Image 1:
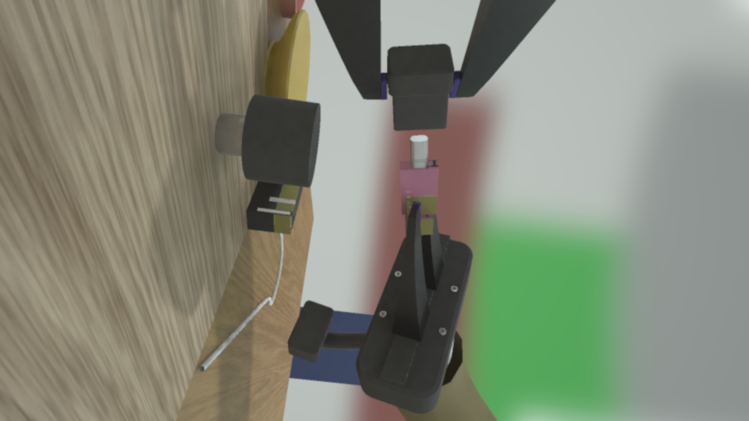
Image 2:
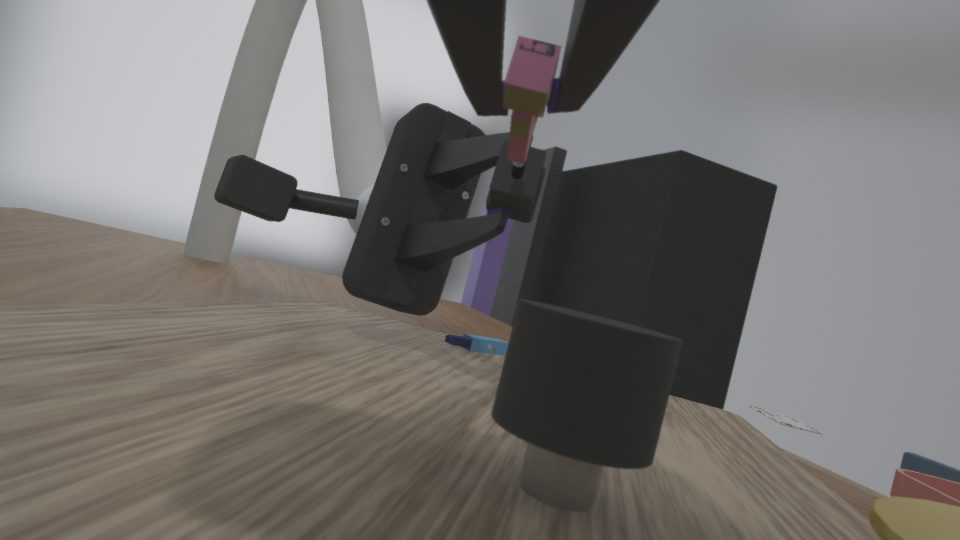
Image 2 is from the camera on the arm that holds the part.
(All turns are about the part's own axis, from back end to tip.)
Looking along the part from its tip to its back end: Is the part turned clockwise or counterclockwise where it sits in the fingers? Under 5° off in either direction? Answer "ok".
Counterclockwise
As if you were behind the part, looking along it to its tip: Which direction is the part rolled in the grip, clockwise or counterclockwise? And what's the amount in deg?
19° clockwise
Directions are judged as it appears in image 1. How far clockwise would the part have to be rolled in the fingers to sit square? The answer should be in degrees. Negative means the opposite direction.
19
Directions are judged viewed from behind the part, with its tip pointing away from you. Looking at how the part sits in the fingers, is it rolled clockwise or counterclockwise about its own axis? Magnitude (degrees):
19° clockwise
